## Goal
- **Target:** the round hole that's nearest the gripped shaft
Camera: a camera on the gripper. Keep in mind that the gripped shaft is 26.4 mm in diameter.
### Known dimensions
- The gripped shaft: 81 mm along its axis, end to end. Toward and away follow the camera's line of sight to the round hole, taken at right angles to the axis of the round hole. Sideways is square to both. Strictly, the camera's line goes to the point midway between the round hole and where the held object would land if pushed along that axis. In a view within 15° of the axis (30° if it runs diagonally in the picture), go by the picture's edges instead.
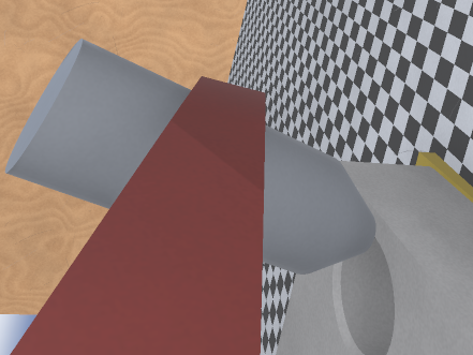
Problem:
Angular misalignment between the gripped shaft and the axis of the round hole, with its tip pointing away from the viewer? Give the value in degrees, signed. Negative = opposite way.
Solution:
12
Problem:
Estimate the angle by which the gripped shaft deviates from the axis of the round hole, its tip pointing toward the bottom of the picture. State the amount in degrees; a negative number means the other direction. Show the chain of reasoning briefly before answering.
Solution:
Tip at (361, 231)
50 mm back along its center line: (187, 160)
If it were straight, that would be at (157, 229)
The difference has a component of 64.8 px toward the top of the picture
At about 5.16 px/mm, that's 64.8 / 5.16 = 12.6 mm
Its rear end leans asin(12.6 / 50) = 15° that way, so its tip points toward the bottom of the picture
Answer: 15
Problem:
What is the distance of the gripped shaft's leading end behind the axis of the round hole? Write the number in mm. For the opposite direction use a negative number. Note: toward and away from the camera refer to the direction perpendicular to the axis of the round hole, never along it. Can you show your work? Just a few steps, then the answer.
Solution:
Tip at (361, 231), round hole at (360, 292)
Gap along the axis ≈ 7.1 mm
Pushed straight in, it lands at (385, 231)
Its miss has a component of 30.4 px toward the viewer
Scale that way ≈ 2.05 px/mm
Offset = 30.4 / 2.05 = 14.8 mm
Answer: -14.8
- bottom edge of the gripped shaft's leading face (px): (359, 254)
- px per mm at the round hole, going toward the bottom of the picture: 4.5
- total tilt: 19 deg
